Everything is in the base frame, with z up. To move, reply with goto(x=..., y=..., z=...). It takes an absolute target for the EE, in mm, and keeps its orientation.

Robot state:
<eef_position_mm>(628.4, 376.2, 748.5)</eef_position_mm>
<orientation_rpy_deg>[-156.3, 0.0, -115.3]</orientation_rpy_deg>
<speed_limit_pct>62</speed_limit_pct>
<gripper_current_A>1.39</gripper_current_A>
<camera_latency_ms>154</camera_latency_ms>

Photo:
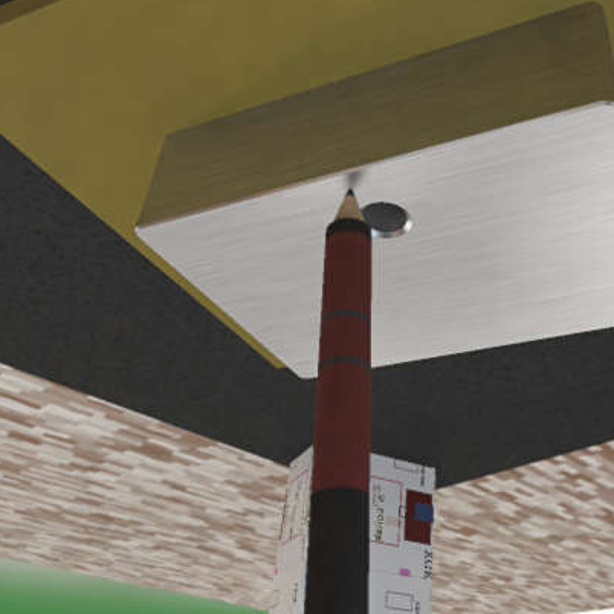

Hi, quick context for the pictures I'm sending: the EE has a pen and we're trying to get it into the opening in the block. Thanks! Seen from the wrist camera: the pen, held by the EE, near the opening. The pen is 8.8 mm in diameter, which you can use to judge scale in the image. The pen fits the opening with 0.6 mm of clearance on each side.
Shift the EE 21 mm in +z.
goto(x=628.4, y=376.2, z=769.5)

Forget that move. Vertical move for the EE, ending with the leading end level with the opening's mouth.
goto(x=628.4, y=376.2, z=748.3)
